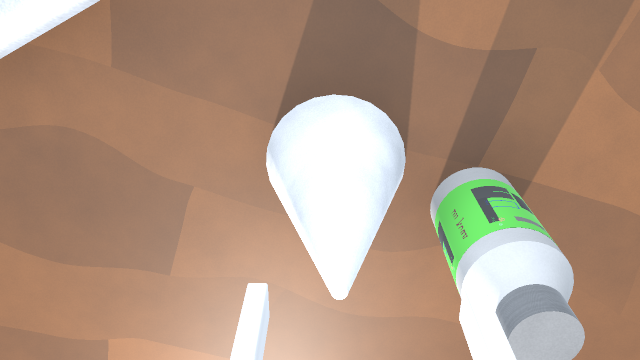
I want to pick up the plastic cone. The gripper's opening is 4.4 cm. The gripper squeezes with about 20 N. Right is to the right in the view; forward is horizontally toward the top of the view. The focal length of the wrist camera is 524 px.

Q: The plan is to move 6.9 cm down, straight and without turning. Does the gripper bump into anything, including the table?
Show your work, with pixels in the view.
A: Path of the gripper's tip: (364, 298) to (352, 176)
Height above the table: 16.2 cm to 9.2 cm
Nothing is in the way.
Answer: No.

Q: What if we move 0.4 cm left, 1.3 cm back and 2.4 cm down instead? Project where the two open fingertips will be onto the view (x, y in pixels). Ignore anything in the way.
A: (266, 281) and (422, 283)

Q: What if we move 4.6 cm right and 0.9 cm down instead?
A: (458, 277) and (638, 278)

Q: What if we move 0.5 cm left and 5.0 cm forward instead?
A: (231, 84) and (461, 85)
